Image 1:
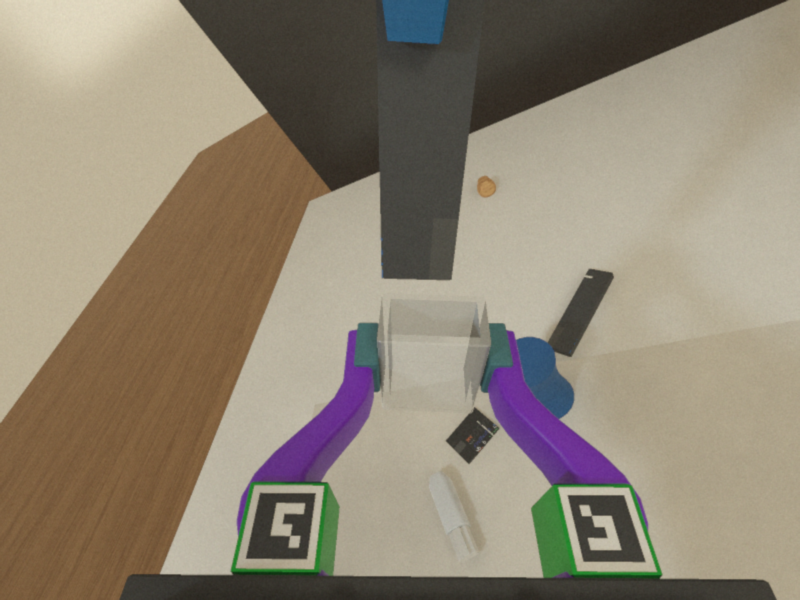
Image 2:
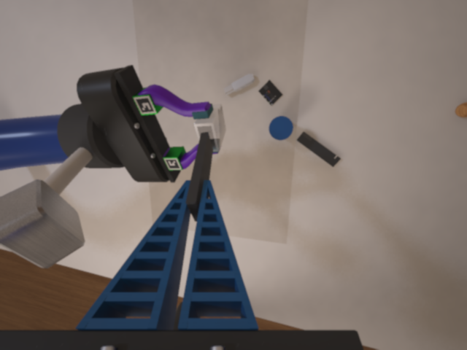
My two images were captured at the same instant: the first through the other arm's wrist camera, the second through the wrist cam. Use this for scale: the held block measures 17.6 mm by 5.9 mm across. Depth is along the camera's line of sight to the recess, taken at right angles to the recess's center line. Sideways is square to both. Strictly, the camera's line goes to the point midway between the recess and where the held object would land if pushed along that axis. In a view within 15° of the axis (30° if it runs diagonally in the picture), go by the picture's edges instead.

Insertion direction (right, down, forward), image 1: [0.00, 0.68, 0.74]
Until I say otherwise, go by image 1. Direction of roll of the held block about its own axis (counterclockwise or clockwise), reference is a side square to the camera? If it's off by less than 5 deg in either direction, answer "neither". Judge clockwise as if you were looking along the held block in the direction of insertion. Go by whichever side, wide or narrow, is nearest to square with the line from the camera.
neither
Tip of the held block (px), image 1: (416, 274)
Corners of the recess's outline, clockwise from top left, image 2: (196, 126), (211, 125), (216, 149), (203, 149)
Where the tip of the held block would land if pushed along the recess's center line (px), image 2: (210, 133)
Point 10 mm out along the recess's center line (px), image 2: (204, 145)
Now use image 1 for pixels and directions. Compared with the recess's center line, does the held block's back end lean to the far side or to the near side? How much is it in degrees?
Far side, 8 deg
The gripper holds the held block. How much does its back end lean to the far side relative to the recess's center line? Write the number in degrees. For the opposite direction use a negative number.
8
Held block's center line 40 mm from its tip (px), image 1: (424, 108)
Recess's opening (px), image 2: (207, 138)
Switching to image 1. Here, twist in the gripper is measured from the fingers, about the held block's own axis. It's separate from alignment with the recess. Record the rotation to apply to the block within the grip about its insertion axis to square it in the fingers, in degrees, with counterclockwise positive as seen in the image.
-9°
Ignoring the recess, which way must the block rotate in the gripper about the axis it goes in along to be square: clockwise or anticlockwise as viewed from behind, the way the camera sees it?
clockwise
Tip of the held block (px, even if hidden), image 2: (207, 140)
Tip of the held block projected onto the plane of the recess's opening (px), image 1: (415, 305)
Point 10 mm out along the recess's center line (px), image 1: (435, 292)
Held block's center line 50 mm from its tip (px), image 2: (200, 184)
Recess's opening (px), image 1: (433, 317)
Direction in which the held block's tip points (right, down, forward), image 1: [-0.01, 0.77, 0.64]
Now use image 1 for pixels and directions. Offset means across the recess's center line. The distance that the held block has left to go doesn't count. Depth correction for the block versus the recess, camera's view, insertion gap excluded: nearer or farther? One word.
nearer
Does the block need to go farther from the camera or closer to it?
Closer to the camera, by 4 mm.
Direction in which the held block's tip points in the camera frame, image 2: [0.00, -0.68, 0.73]
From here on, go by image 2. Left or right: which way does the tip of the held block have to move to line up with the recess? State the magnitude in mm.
Left, 1 mm
